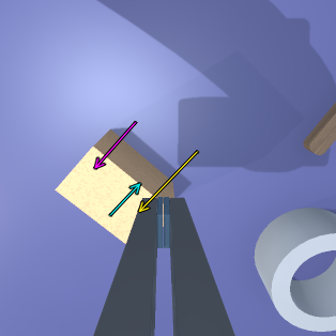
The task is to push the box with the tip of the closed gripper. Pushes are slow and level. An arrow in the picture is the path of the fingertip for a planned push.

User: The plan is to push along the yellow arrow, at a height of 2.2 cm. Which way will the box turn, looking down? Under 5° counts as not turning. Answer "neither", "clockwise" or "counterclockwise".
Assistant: clockwise
